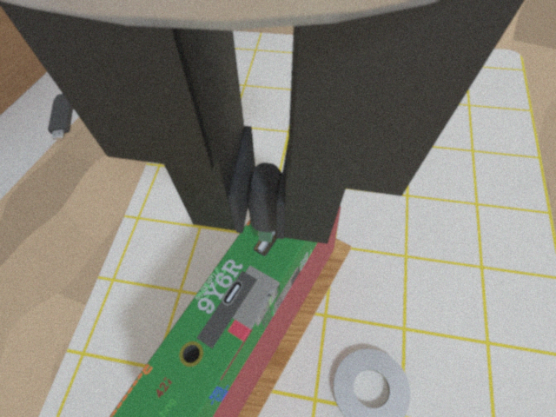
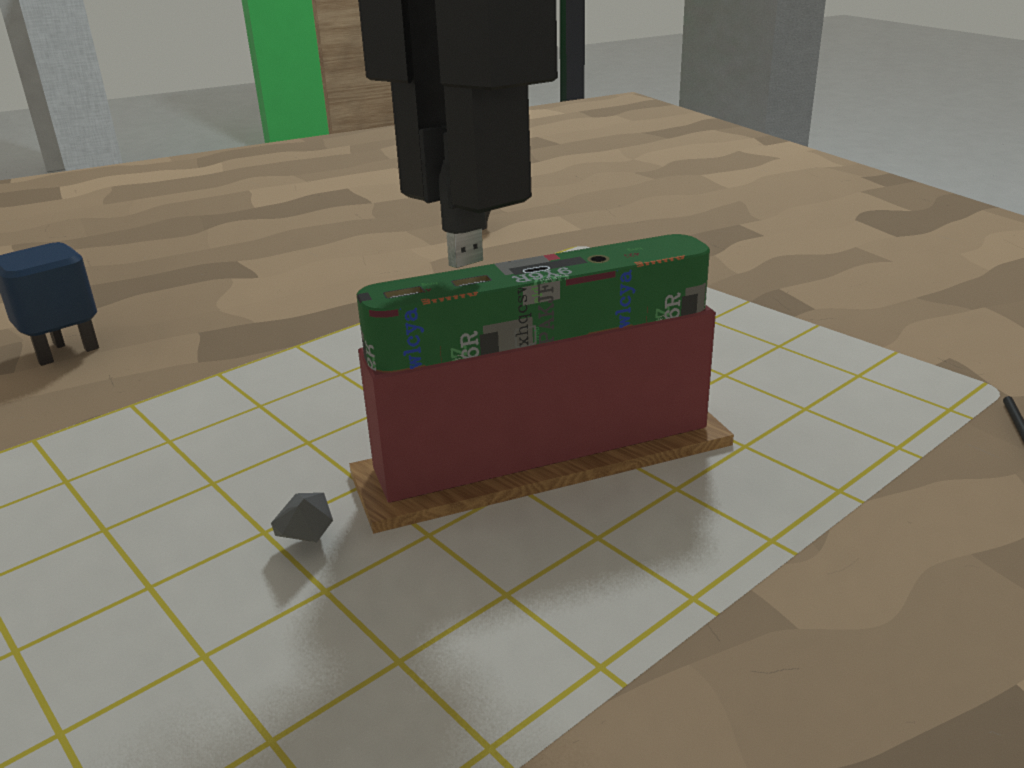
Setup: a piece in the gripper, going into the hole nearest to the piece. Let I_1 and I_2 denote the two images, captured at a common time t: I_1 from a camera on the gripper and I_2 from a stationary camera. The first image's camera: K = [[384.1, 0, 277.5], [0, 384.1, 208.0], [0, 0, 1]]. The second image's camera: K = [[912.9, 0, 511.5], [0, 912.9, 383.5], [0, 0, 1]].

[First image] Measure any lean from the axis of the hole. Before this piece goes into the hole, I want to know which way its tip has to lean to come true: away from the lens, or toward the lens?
Toward the lens

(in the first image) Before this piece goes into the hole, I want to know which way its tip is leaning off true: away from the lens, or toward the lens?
Away from the lens

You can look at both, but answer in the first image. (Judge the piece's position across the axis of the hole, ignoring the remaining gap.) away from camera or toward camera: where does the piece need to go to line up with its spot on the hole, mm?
toward camera, 1.6 mm

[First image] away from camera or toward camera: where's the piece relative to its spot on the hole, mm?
away from camera, 1.6 mm

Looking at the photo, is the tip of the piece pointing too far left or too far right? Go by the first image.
It's pointing too far left.

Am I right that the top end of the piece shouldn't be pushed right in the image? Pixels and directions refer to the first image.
Yes

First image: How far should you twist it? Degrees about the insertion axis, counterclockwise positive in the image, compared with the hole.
-22

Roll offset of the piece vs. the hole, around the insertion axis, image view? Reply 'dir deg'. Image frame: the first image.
ccw 22

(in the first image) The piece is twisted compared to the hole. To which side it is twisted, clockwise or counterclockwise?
Counterclockwise

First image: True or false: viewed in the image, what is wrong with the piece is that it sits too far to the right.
True

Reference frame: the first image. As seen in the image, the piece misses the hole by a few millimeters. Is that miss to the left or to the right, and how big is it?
To the right, 0.7 mm

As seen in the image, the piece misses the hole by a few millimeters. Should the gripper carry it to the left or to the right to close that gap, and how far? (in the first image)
To the left, 0.7 mm
